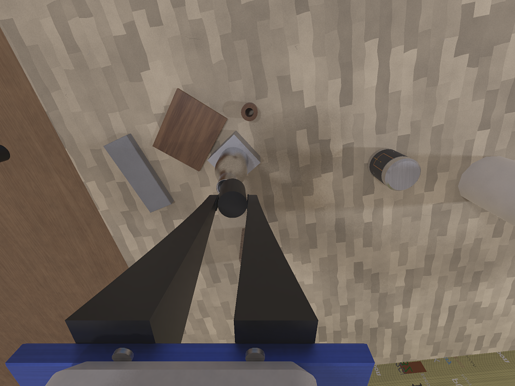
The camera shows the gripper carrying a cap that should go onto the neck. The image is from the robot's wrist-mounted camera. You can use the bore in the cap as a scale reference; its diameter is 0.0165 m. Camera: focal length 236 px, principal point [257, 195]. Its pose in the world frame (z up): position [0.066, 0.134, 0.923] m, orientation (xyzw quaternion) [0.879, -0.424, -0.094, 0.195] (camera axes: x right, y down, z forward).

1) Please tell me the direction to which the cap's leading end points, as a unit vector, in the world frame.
[-0.10, 0.04, -0.99]
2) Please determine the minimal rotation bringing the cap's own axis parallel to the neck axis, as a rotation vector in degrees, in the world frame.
[-2, -6, 0]
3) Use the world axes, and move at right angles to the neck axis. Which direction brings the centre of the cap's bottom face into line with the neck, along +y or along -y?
+y
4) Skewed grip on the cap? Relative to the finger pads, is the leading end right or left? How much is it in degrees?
5° left
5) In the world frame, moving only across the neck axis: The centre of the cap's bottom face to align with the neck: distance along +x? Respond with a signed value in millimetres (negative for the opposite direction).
-4
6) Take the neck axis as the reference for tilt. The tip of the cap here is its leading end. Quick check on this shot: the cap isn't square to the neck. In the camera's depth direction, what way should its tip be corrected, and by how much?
Toward the camera, 5°
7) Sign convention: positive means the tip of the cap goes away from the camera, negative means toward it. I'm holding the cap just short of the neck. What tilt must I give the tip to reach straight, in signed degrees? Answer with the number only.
-5
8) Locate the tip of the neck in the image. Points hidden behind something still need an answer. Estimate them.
[225, 188]
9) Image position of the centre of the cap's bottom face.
[232, 190]
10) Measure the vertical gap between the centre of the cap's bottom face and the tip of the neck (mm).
4
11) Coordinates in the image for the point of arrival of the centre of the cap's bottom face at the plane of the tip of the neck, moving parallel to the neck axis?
[233, 188]
